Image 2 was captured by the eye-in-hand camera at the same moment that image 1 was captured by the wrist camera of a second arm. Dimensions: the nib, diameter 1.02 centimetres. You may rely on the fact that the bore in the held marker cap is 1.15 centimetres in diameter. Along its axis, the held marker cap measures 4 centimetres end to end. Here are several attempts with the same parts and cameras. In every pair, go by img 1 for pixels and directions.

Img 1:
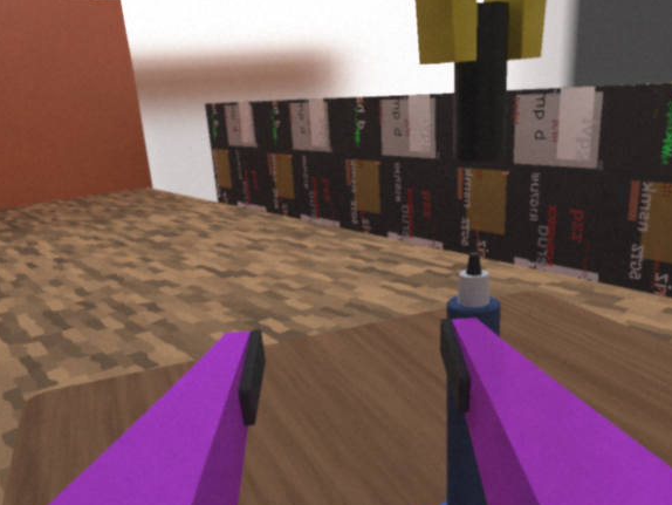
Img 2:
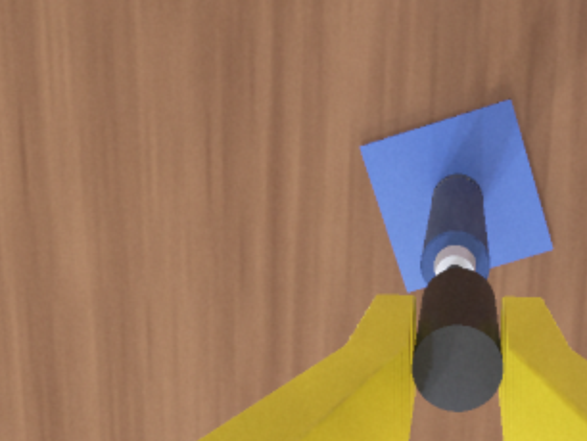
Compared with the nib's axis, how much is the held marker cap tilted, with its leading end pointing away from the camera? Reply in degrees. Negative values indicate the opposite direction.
0
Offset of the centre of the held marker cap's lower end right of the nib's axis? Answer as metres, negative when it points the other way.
0.0009
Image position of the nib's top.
[474, 253]
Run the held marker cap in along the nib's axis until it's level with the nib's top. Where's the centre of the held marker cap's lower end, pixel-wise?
[477, 256]
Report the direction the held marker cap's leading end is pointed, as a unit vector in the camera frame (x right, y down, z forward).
[0.06, 0.94, 0.34]
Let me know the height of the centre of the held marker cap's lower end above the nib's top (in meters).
0.0294 m

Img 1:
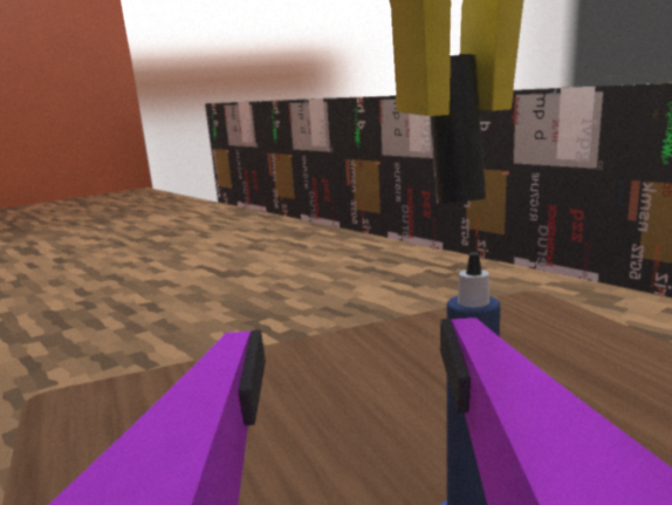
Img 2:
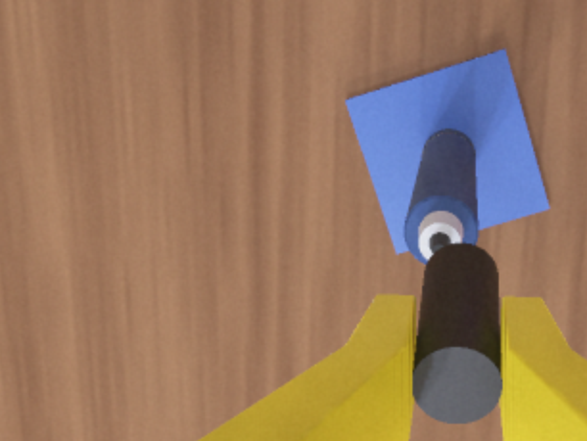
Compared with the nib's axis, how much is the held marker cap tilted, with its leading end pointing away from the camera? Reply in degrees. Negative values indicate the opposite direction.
-8
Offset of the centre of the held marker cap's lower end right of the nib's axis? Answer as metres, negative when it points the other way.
-0.0040
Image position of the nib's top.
[474, 253]
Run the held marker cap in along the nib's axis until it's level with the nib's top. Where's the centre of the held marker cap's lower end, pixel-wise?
[461, 256]
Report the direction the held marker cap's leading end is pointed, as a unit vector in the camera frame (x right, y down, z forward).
[0.12, 0.97, 0.20]
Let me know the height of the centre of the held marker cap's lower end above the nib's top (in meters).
0.0170 m

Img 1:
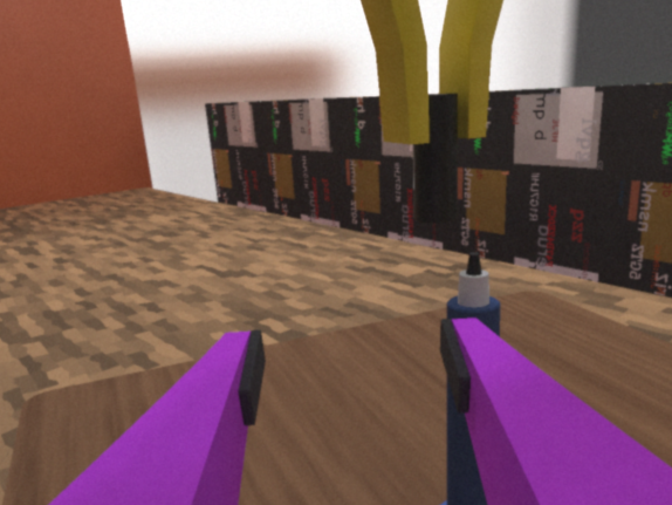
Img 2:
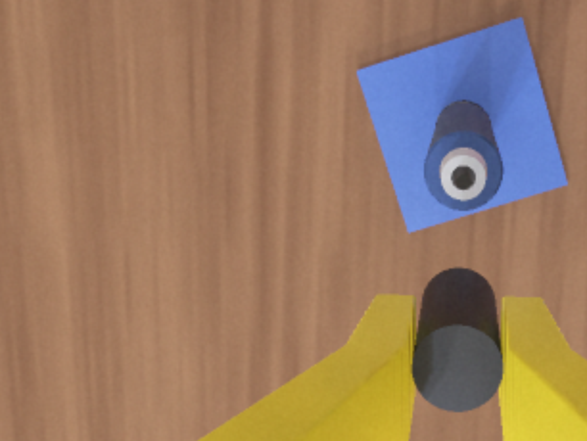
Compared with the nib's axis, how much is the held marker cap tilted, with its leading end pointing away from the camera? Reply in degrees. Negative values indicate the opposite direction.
0
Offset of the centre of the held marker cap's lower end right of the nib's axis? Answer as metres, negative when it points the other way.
-0.0125
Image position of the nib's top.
[474, 253]
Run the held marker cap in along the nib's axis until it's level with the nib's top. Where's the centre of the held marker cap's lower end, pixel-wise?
[435, 239]
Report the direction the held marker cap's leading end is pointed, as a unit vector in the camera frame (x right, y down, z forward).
[0.06, 0.94, 0.34]
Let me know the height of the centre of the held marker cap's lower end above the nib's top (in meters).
0.0072 m

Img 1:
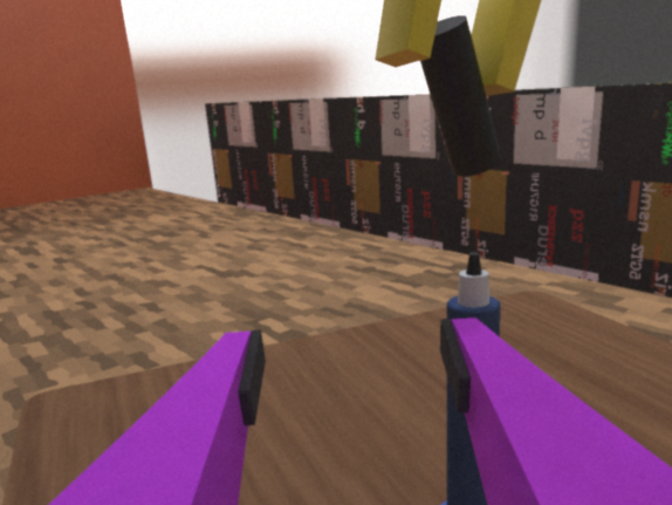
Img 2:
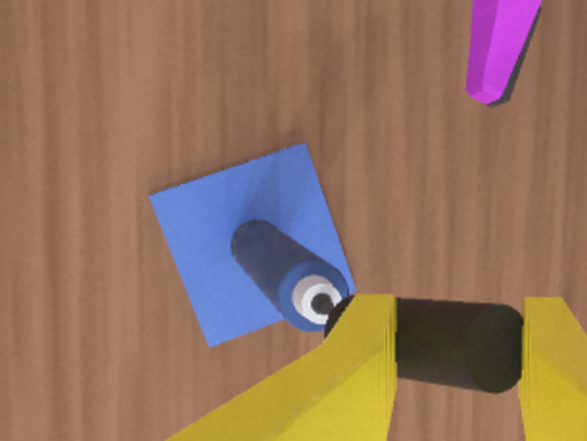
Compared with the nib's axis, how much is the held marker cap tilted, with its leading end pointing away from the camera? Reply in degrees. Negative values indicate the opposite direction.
18
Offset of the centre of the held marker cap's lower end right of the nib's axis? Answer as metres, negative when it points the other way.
0.0003
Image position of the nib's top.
[474, 253]
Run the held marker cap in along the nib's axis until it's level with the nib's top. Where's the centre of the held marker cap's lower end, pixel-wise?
[475, 253]
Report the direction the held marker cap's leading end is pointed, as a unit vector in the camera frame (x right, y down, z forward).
[0.35, 0.76, 0.55]
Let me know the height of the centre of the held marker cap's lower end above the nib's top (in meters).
0.0274 m

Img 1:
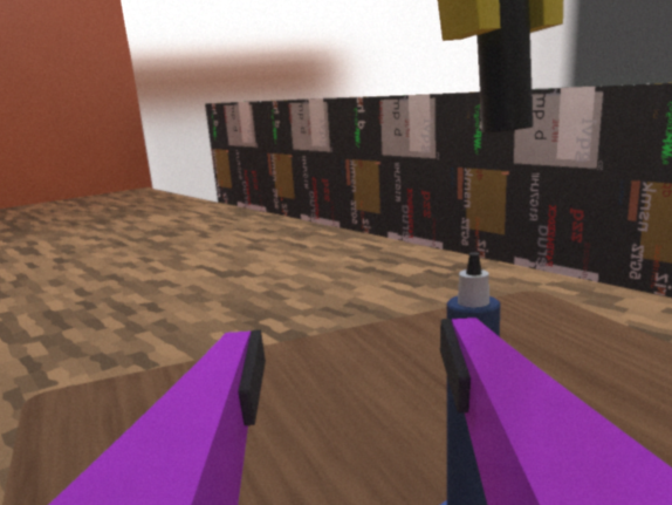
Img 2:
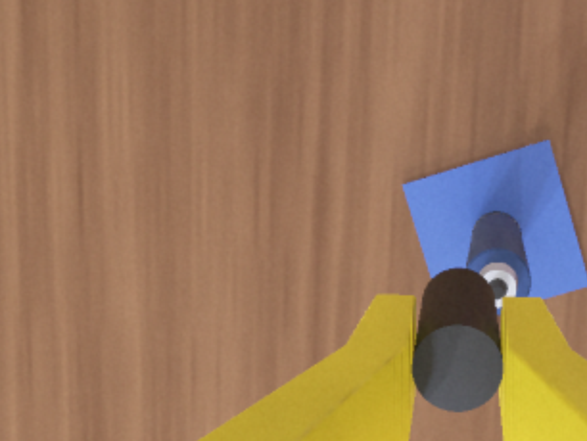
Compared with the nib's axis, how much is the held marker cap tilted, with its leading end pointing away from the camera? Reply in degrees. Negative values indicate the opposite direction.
-3
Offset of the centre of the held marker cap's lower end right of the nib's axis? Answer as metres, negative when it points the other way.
0.0088
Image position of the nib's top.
[474, 253]
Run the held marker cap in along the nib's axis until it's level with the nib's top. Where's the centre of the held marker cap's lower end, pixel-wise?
[503, 252]
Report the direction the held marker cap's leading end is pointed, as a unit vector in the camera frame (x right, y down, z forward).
[0.12, 0.95, 0.29]
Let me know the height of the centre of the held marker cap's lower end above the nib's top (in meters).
0.0367 m
